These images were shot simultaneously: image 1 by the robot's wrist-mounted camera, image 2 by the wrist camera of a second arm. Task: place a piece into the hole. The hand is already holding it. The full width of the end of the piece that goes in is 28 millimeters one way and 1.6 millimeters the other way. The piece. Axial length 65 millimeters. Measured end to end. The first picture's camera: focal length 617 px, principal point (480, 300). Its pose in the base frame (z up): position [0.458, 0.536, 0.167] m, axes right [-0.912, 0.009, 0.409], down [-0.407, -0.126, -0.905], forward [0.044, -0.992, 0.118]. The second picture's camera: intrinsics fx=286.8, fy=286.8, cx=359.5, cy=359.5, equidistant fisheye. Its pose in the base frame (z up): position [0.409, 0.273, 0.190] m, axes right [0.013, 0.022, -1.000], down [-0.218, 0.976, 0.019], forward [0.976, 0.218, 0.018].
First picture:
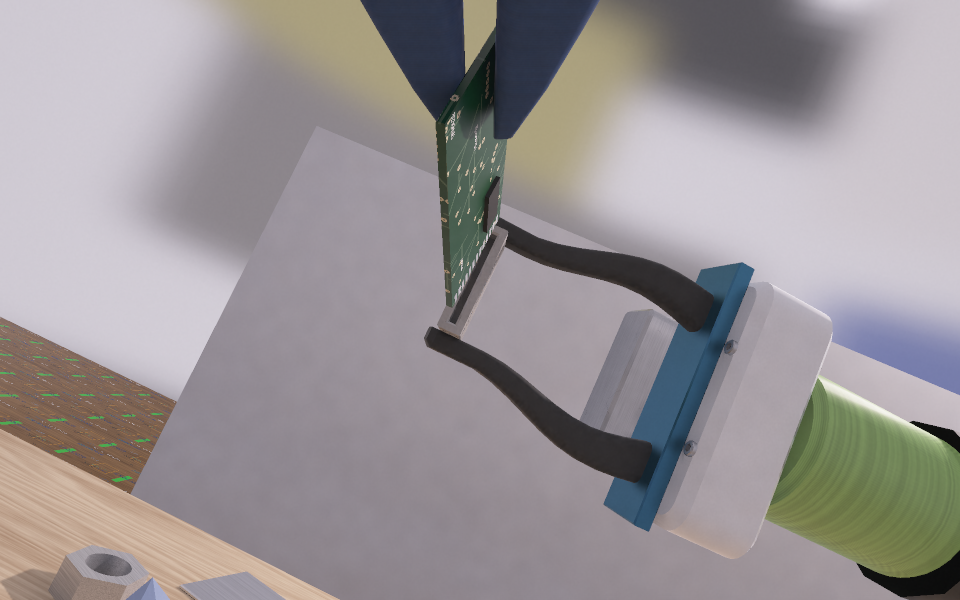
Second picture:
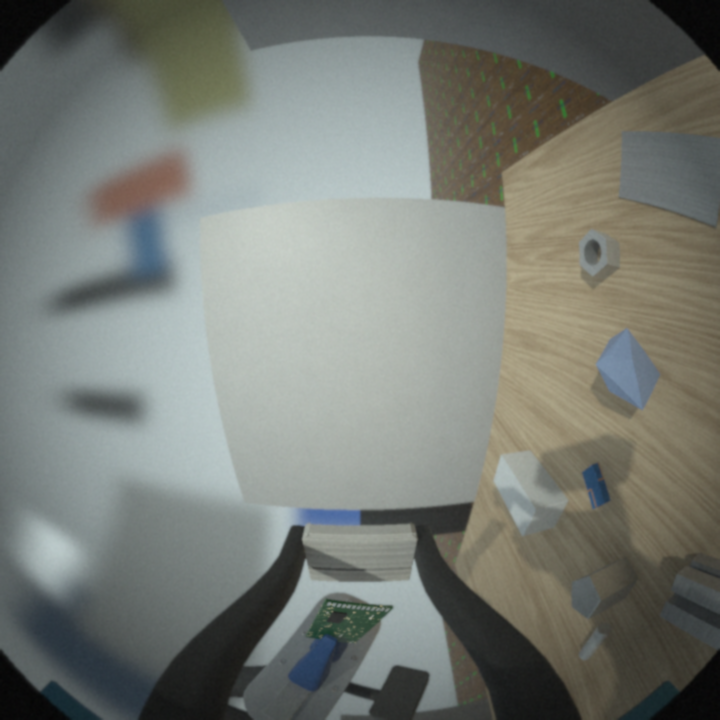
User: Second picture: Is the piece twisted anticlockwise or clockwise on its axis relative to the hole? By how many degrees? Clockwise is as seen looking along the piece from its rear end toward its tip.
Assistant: 0°
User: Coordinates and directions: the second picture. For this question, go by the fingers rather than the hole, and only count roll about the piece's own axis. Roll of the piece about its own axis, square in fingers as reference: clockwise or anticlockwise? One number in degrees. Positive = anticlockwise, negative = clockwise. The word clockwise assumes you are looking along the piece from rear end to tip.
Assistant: -25
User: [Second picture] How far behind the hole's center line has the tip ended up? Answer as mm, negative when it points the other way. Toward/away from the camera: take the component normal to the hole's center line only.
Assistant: 0.0
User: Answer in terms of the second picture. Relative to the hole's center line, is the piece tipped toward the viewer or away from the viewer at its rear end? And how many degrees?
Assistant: away, 6°
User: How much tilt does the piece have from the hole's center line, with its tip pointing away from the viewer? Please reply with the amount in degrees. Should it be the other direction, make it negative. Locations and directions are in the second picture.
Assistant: -6
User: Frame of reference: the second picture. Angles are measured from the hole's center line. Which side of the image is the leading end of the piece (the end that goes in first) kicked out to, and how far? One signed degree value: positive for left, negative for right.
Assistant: -15°
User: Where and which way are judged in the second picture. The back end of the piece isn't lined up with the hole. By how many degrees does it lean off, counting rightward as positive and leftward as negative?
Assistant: -15°
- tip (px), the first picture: (473, 260)
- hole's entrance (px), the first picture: (473, 277)
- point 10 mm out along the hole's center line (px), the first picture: (473, 271)
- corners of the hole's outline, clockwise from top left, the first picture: (490, 232), (497, 235), (455, 324), (448, 320)
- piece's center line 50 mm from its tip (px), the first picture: (478, 125)
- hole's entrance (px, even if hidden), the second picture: (359, 574)
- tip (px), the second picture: (360, 604)
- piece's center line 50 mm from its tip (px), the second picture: (335, 633)
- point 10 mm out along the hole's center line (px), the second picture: (359, 588)
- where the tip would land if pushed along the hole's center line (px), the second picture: (360, 574)
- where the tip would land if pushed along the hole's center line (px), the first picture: (473, 277)
